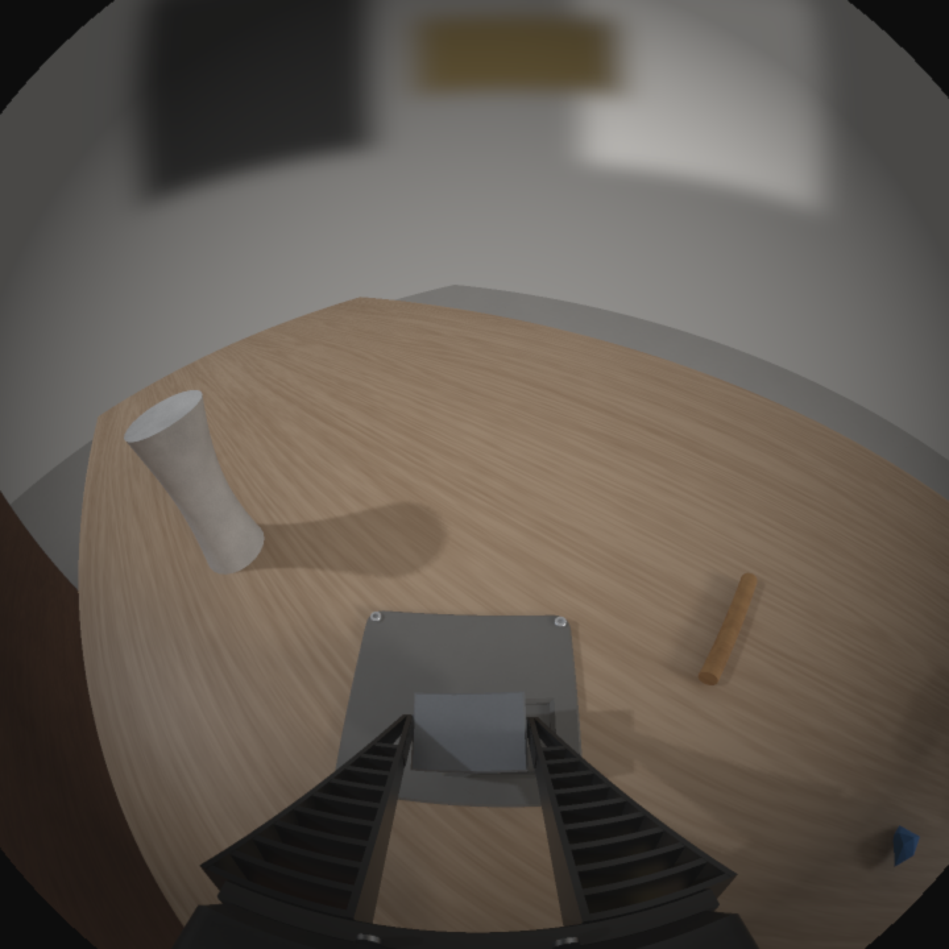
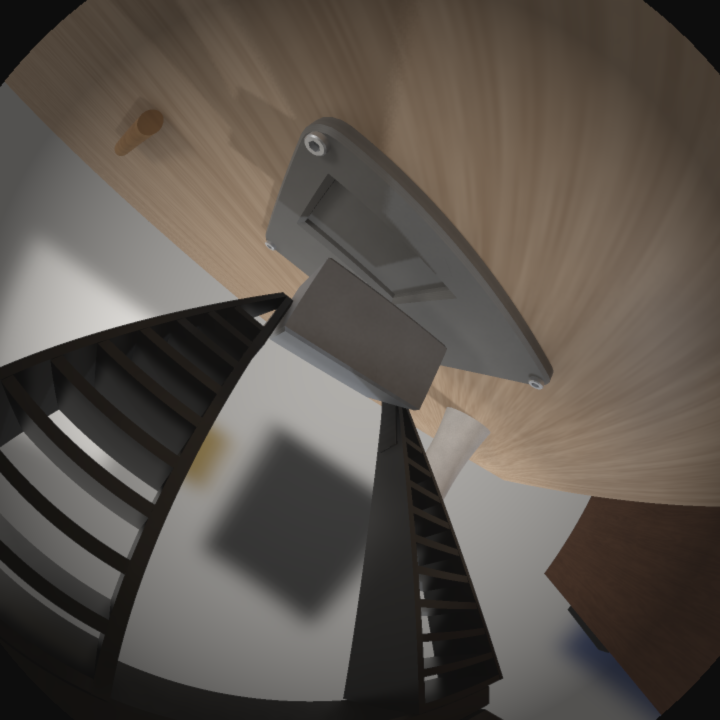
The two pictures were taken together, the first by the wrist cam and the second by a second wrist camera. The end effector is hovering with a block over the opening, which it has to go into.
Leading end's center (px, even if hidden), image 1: (475, 737)
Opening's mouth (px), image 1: (500, 737)
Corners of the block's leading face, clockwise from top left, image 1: (428, 704), (522, 702), (525, 769), (425, 769)
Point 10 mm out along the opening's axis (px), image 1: (501, 733)
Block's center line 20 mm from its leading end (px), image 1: (468, 732)
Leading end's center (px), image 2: (368, 312)
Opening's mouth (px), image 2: (367, 253)
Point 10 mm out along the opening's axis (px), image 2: (349, 276)
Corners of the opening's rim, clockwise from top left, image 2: (331, 181), (448, 294), (390, 301), (301, 224)
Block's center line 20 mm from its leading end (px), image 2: (336, 371)
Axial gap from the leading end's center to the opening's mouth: 15.8 mm
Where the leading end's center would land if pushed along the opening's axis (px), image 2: (396, 273)
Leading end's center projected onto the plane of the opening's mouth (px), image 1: (476, 744)
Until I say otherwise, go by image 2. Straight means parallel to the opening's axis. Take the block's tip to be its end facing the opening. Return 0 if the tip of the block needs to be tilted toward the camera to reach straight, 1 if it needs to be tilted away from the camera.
0
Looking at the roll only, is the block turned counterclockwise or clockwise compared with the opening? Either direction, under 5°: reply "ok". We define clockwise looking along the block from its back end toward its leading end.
ok
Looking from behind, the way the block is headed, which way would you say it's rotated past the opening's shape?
Counterclockwise.
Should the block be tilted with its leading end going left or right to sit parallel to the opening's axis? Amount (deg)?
Right, 5.2°
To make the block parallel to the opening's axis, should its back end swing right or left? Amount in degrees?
Left, 5.2°
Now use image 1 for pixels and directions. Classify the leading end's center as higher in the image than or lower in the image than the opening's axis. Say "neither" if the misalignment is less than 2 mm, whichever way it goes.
Lower
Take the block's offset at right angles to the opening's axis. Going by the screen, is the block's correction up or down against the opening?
The correction is up on the screen.
